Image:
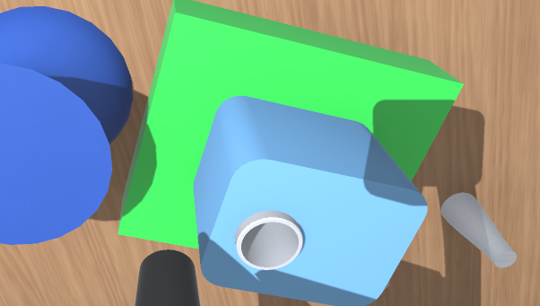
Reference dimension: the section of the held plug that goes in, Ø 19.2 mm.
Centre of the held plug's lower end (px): [167, 271]
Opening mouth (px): [270, 245]
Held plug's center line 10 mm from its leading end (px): [167, 297]
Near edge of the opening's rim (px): [267, 222]
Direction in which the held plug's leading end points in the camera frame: [-0.04, -0.40, 0.91]
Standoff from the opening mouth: 16 mm
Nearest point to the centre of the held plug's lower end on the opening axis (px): [280, 281]
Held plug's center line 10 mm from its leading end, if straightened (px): [167, 297]
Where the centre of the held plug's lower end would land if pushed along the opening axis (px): [167, 235]
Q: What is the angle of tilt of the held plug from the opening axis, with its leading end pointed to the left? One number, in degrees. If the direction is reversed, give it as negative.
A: 0.0
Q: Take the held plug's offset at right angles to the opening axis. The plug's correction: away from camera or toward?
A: Away from the camera.
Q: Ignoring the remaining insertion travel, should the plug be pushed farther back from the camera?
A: Yes.
